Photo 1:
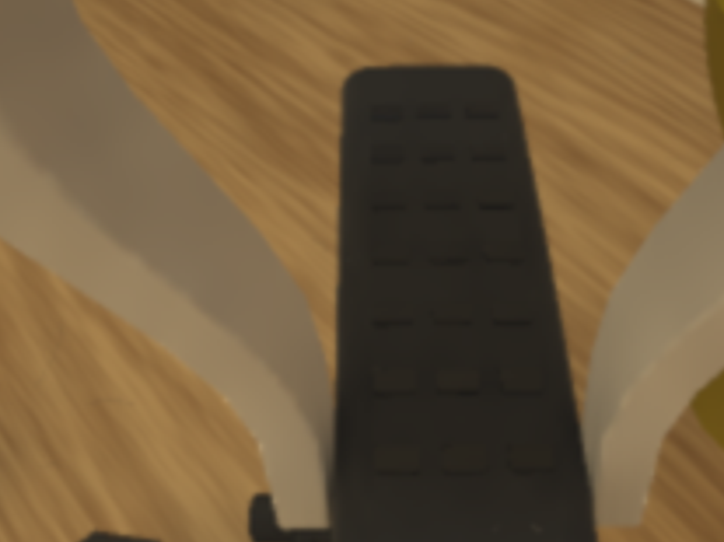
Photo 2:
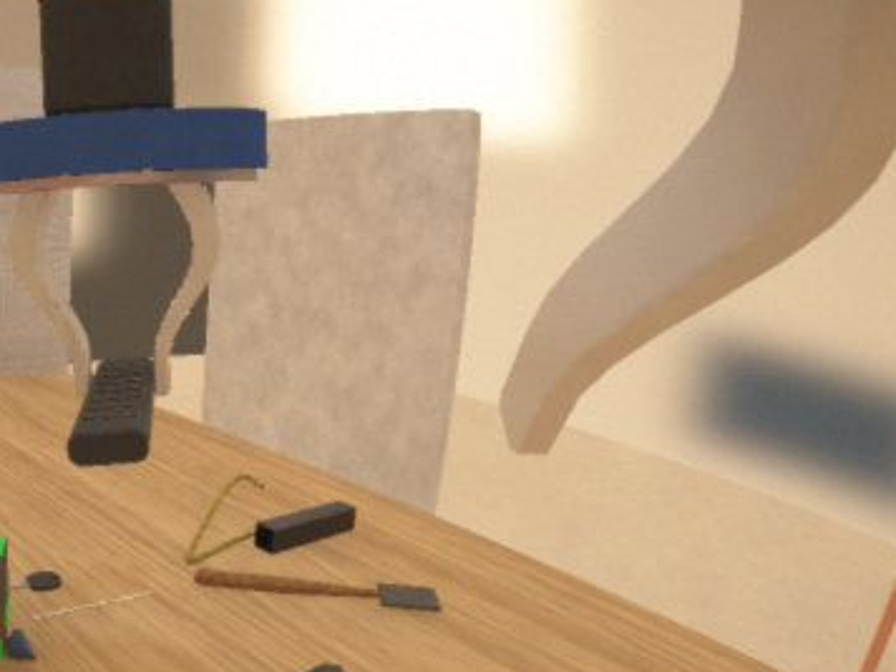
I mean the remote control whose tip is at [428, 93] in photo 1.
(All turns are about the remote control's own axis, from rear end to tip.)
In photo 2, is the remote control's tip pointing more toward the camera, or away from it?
toward
